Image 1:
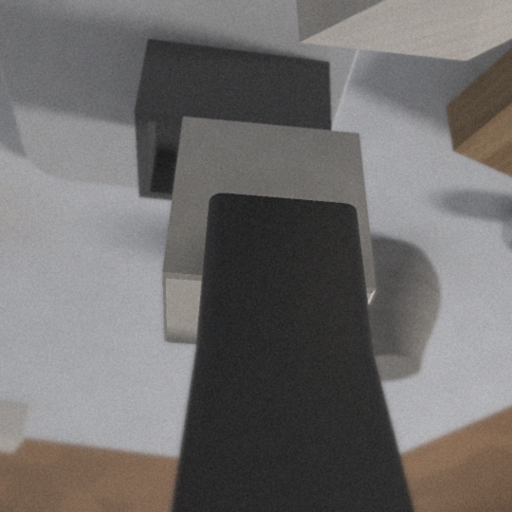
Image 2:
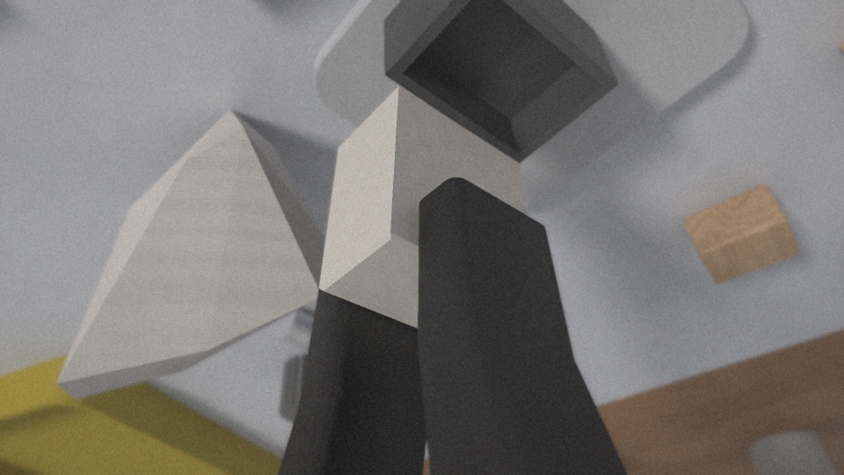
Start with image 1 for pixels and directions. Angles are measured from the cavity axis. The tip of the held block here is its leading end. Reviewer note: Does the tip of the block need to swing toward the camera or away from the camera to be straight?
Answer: The tip needs to swing 5° toward the camera.
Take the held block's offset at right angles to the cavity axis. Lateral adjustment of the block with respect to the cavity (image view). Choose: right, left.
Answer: Left
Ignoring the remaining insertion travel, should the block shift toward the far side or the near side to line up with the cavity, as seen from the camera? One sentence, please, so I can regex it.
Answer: It should shift toward the far side.
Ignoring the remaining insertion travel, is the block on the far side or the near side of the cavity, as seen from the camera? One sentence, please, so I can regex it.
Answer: It is on the near side.
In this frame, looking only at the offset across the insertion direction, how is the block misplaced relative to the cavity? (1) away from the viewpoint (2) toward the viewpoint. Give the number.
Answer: 2
